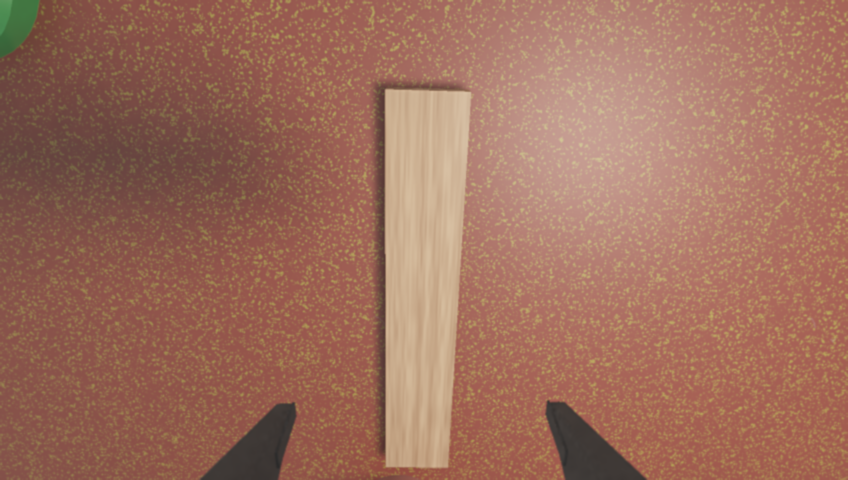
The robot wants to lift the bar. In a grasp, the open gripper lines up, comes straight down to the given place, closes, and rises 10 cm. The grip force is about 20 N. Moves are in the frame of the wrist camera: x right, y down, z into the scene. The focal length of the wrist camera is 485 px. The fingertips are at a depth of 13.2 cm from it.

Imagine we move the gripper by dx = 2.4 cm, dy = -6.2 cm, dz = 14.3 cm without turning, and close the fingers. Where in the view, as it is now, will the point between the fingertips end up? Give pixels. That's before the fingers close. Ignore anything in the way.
(465, 211)

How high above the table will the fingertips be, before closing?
0.8 cm

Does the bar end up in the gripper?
No

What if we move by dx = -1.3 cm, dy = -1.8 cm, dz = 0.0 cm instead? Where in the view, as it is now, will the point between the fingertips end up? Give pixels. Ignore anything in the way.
(372, 342)

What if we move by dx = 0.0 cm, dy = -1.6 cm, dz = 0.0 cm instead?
(421, 349)

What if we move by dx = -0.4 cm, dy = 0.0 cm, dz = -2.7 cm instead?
(404, 450)

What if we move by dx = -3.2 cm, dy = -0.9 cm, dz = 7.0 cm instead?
(345, 328)
